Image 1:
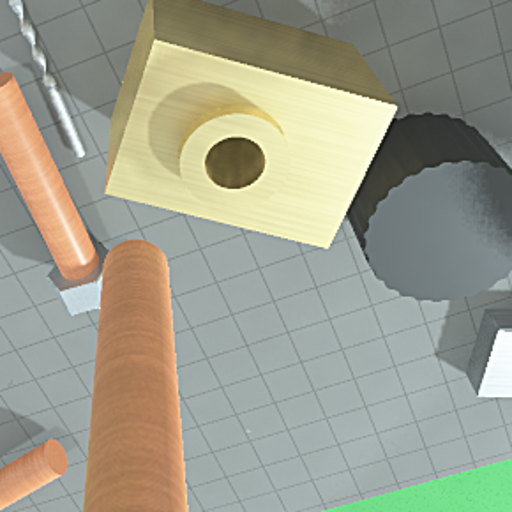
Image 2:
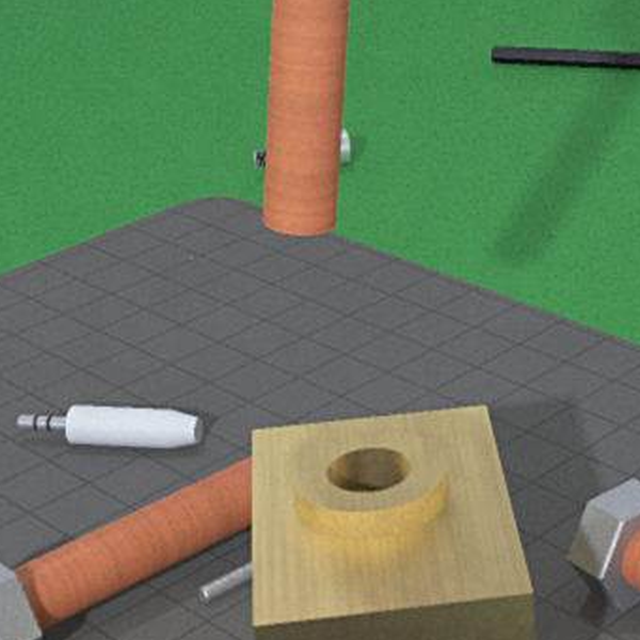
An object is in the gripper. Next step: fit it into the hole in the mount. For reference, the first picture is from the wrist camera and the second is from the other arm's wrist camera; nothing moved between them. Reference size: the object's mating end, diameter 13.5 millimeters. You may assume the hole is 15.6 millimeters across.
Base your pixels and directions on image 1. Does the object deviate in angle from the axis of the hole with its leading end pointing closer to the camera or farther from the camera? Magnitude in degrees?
farther, 8°
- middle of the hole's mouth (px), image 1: [235, 163]
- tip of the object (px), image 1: [135, 268]
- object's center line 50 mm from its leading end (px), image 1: [135, 453]
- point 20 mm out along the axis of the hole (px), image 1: [245, 207]
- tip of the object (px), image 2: [299, 221]
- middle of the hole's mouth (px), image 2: [369, 469]
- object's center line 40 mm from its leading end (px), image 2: [311, 11]
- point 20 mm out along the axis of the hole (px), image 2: [360, 373]
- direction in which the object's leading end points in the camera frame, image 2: [-0.10, 0.93, 0.36]
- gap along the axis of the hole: 40.2 mm
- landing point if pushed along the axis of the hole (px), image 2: [319, 411]
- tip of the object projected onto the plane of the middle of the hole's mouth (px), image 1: [136, 167]

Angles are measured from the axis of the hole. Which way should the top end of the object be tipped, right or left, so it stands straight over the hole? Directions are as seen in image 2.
It should be tipped left.
